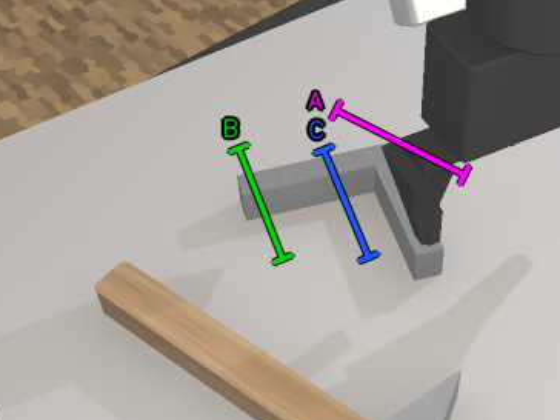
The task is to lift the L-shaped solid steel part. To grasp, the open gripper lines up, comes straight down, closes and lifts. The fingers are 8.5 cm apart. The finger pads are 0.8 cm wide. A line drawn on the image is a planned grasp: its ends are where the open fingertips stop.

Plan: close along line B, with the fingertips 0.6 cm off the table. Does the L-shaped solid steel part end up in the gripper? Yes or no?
Yes
